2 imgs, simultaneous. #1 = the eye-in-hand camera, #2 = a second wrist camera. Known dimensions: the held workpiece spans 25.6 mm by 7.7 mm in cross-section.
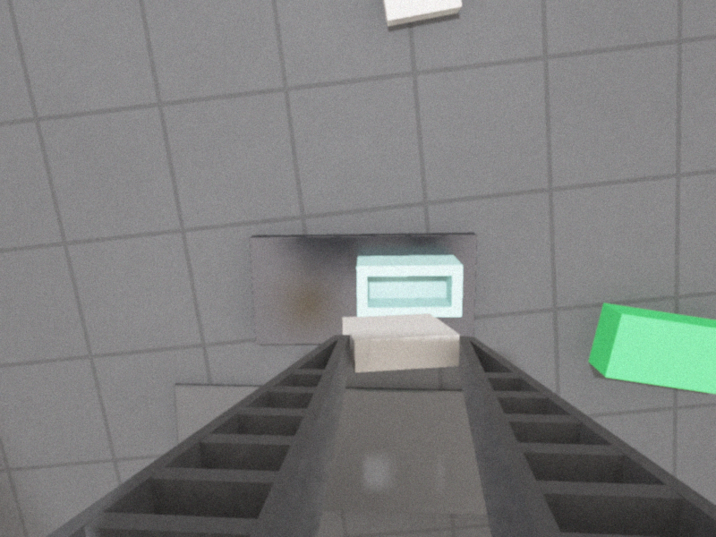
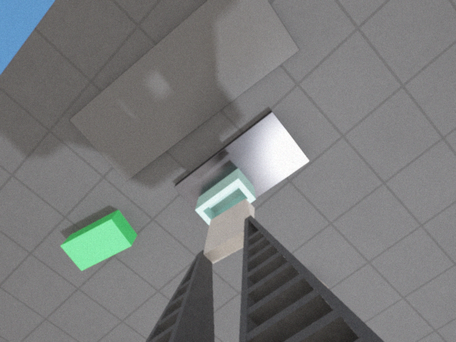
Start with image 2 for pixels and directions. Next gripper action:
Tilt the held workpiece's back end 3° to the right and 10° nearer to the camera, pivoting on its leading end. Shift the held workpiece 4.4 mm to the left and 8.6 mm further from the camera. Then push it straight in.
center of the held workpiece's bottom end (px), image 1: [386, 328]
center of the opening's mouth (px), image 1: [409, 291]
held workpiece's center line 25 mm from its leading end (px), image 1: [405, 350]
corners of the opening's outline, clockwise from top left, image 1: [367, 276], [452, 275], [451, 307], [367, 308]
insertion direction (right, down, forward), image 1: [0.02, -0.20, 0.98]
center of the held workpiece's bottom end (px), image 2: [231, 214]
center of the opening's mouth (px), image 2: [225, 204]
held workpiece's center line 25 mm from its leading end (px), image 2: [228, 245]
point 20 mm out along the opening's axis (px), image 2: [224, 219]
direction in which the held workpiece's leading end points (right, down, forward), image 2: [0.08, -0.49, 0.87]
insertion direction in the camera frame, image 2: [0.03, -0.35, 0.94]
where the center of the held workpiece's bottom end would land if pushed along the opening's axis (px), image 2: [232, 193]
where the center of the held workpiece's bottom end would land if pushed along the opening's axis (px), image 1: [383, 302]
